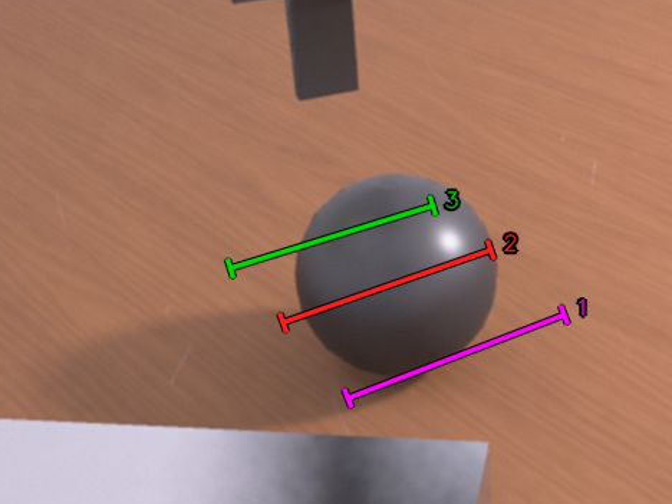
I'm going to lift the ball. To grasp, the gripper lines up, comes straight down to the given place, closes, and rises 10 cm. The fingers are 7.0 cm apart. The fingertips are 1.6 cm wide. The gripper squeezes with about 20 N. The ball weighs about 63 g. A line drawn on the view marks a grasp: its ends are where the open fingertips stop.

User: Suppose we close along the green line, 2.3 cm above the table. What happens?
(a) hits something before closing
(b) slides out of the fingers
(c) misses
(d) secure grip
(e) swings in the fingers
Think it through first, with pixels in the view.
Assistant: Open fingertips: (230, 268) and (432, 205)
Way in: clear.
Between the pads: nothing. They close 0.4 cm to the side of it.
Answer: c
